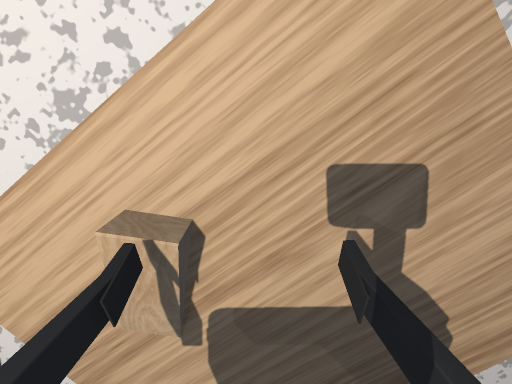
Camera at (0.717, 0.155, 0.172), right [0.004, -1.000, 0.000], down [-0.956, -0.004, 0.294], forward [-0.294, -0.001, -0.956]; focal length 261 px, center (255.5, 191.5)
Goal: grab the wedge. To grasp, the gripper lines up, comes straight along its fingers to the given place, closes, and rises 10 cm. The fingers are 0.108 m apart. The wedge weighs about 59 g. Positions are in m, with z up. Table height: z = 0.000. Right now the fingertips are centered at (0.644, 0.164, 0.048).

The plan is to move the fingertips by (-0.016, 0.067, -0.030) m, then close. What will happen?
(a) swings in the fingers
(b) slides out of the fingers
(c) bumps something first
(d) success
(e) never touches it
d
